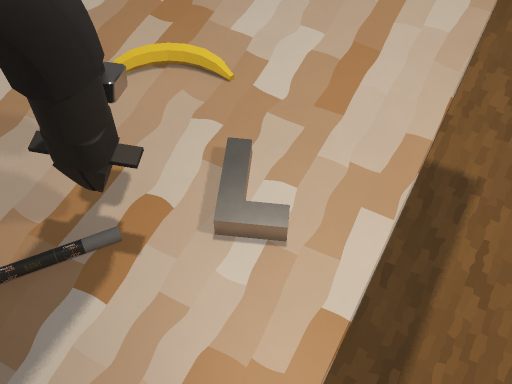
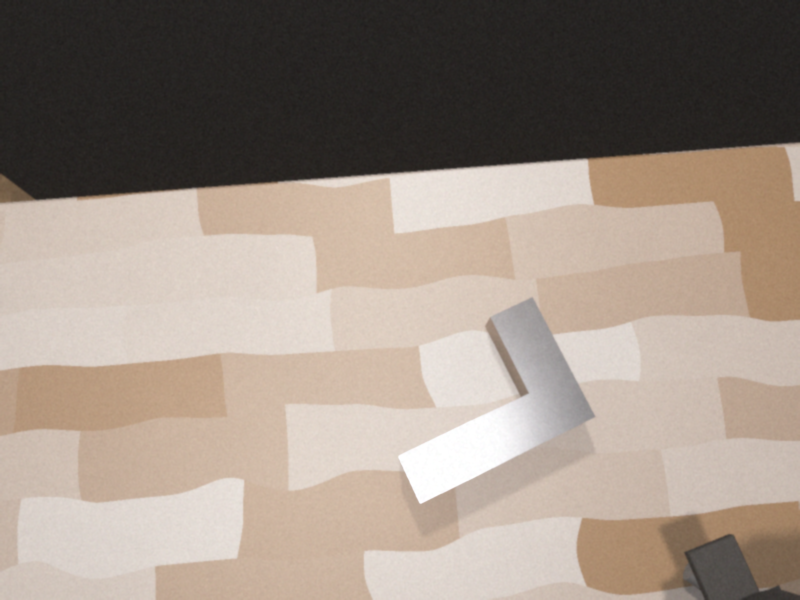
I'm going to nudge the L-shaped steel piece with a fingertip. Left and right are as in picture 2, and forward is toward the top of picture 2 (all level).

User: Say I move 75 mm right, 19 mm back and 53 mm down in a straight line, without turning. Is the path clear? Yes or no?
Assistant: No
